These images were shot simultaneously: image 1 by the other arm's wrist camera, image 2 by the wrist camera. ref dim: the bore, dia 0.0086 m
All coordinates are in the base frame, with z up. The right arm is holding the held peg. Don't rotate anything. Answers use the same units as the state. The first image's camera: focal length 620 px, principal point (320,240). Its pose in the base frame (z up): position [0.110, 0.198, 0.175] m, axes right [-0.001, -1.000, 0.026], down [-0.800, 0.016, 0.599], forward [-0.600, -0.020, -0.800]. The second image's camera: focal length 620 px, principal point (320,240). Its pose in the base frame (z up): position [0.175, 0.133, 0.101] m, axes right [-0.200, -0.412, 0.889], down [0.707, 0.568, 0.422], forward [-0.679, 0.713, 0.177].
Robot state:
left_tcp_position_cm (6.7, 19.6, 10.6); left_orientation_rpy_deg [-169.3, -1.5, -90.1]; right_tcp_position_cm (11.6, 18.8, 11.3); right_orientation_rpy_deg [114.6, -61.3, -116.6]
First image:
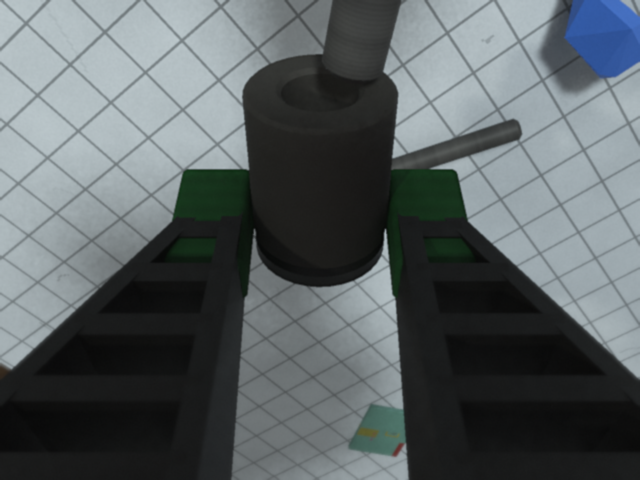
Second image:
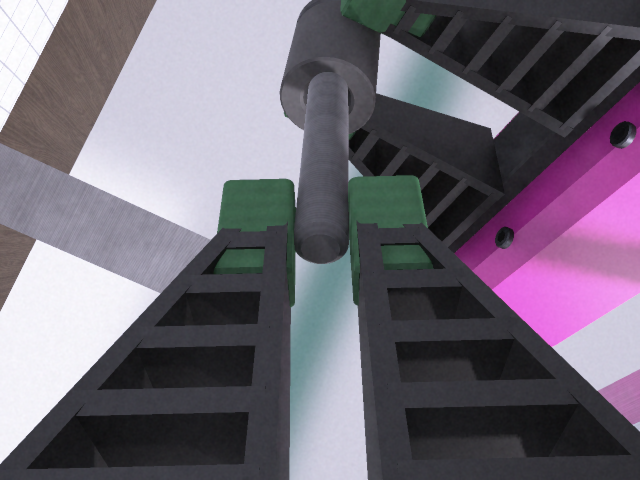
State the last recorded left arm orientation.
[-169.3, -1.5, -90.1]

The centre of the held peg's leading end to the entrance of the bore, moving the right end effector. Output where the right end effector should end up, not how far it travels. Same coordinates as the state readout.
(11.5, 19.1, 11.4)
